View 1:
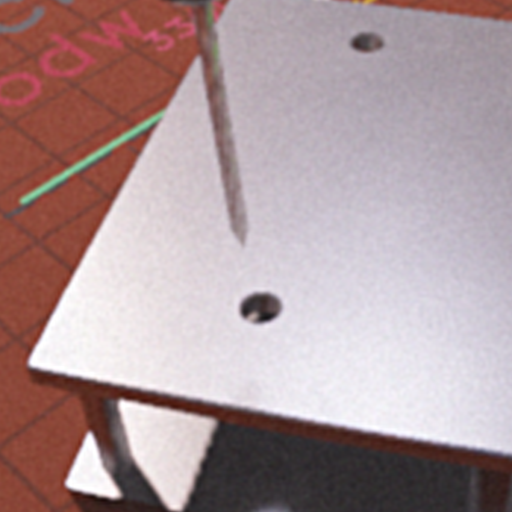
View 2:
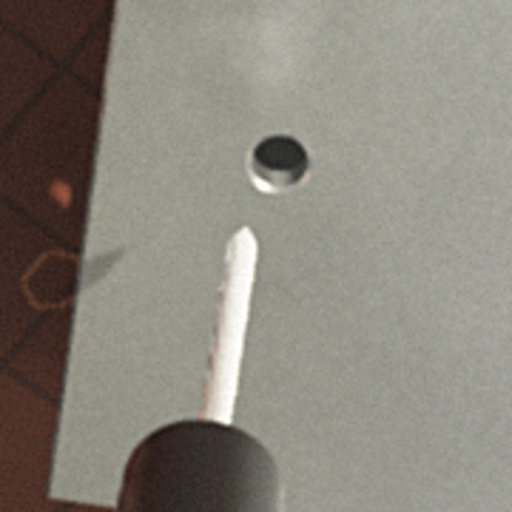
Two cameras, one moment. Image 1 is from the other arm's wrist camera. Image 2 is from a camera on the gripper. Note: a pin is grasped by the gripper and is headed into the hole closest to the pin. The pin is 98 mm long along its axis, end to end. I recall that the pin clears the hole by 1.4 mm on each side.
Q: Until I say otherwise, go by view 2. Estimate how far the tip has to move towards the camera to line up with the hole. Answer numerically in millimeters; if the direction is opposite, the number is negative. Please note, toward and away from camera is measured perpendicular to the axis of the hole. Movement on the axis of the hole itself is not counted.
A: -0.6

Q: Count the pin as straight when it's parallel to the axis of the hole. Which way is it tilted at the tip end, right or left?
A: right

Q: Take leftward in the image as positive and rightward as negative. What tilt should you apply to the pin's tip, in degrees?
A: 3°

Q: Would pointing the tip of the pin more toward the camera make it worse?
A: No

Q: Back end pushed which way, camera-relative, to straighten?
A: Away from the camera.
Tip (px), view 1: (243, 246)
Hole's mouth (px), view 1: (260, 307)
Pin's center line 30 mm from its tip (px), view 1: (207, 39)
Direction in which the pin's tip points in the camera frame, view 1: [0.02, 0.69, 0.73]
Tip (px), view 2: (245, 228)
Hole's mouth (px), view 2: (279, 163)
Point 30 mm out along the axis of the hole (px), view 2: (276, 346)
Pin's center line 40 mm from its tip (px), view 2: (200, 504)
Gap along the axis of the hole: 13.1 mm
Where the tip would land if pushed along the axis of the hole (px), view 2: (248, 156)
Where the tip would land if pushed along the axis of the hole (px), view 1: (252, 323)
